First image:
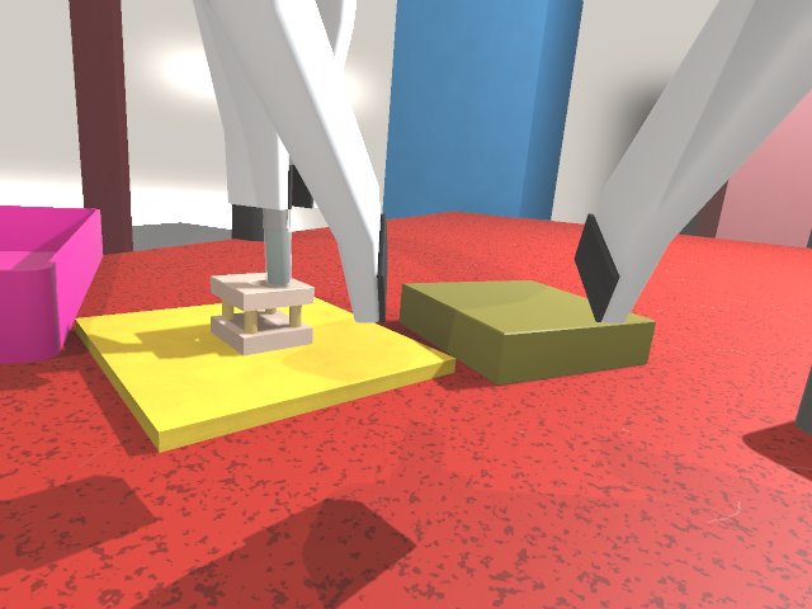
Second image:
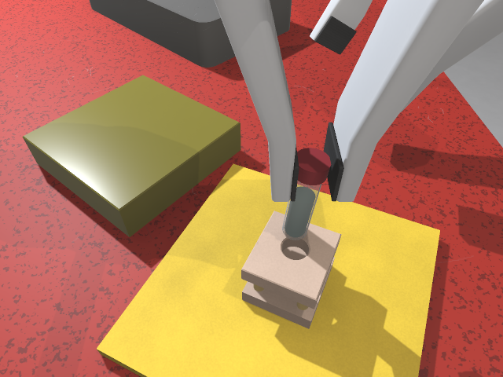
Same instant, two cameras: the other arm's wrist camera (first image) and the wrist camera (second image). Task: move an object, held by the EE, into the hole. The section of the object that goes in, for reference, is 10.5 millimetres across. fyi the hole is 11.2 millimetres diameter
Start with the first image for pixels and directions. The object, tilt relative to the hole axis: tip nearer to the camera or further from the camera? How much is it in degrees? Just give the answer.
3.3° further

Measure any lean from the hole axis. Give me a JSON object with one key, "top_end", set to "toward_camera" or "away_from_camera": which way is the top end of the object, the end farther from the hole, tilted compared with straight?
{"top_end": "toward_camera"}

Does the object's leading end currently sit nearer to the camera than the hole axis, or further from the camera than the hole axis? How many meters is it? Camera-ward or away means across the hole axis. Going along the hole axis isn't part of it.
0.005 m nearer

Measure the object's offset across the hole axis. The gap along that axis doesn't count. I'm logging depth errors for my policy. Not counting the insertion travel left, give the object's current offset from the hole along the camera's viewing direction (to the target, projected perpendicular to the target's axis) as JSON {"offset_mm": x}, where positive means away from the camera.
{"offset_mm": -5}

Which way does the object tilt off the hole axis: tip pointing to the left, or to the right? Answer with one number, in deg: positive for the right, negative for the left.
3.0

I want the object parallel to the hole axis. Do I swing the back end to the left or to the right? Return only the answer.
right
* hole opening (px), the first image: (263, 282)
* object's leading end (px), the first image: (279, 284)
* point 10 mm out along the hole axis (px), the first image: (263, 258)
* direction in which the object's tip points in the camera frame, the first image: [-0.04, 0.95, 0.31]
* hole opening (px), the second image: (295, 247)
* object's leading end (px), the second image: (294, 230)
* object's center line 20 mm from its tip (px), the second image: (302, 199)
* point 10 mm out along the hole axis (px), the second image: (297, 232)
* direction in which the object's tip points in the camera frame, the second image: [-0.08, 0.69, 0.72]
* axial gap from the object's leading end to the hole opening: 0.001 m
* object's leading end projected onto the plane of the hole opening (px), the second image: (294, 231)
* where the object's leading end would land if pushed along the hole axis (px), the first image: (279, 285)
